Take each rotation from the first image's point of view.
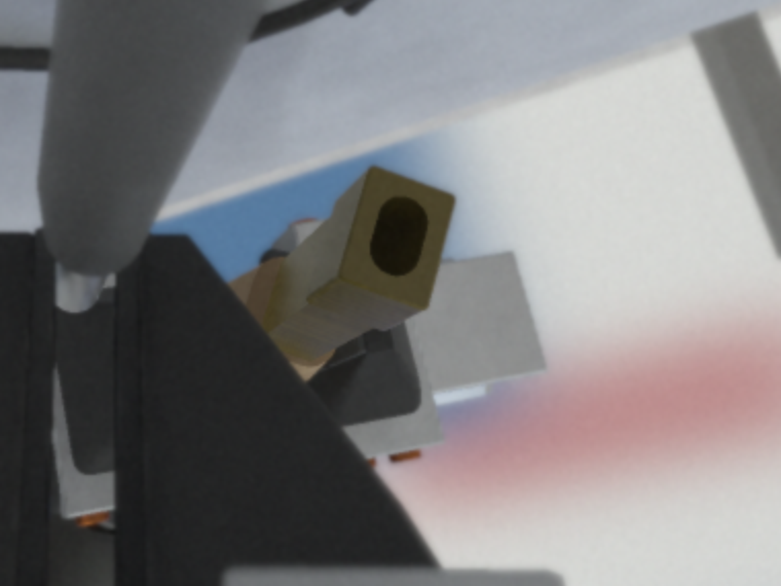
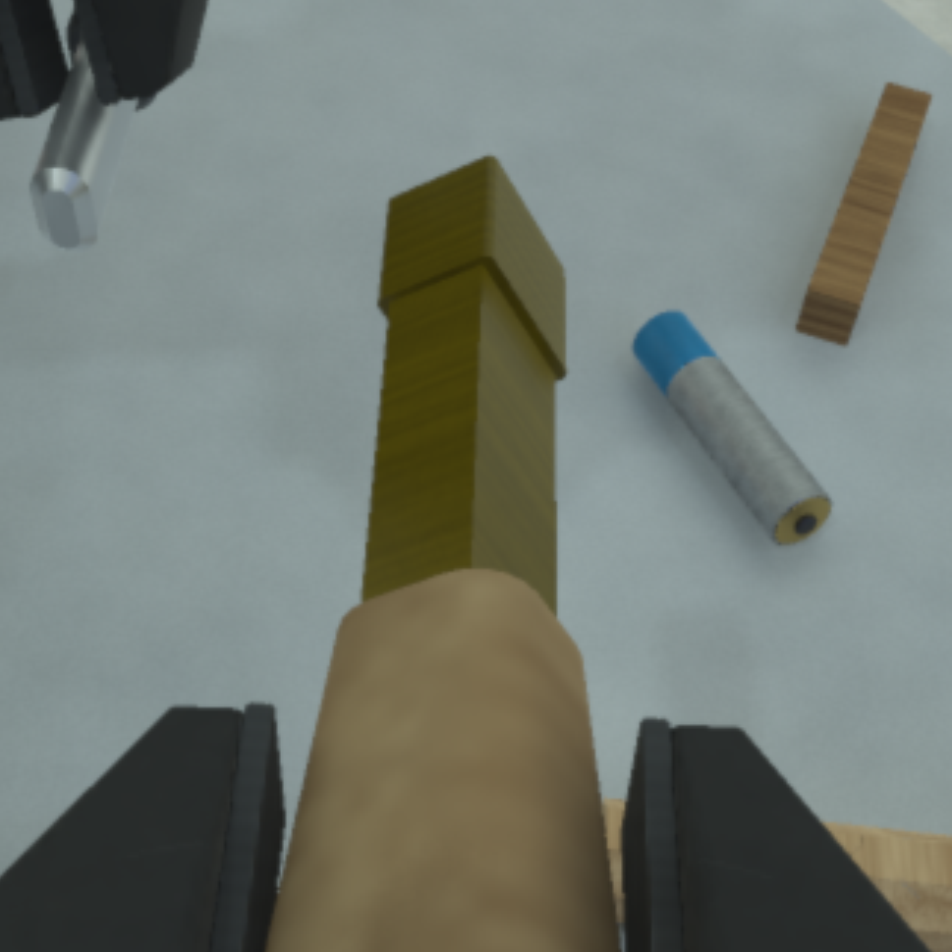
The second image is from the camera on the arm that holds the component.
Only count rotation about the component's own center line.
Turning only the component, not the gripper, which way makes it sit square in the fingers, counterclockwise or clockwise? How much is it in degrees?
counterclockwise, 30°

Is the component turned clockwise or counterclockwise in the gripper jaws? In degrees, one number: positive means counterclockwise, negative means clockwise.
-30
